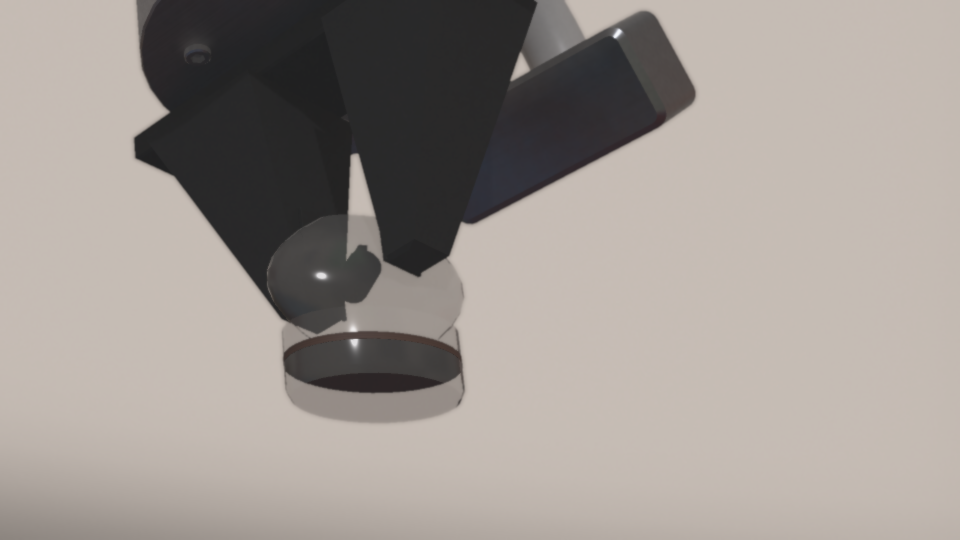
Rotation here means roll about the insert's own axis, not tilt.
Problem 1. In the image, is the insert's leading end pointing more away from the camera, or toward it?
Toward

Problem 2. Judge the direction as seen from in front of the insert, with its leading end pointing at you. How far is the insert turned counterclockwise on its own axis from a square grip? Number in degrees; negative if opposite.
29

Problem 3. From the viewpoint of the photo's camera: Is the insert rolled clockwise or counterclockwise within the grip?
Counterclockwise

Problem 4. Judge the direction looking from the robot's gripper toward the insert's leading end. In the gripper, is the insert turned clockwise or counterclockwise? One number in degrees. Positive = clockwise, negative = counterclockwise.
29
